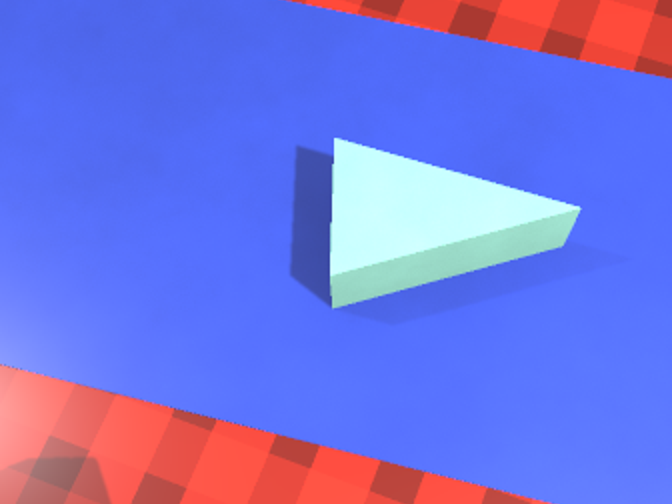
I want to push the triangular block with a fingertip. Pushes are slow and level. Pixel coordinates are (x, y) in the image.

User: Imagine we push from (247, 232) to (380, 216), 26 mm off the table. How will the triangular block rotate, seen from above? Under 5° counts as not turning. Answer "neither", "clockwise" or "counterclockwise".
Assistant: neither

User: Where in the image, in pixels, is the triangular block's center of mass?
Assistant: (412, 225)

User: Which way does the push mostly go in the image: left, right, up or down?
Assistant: right
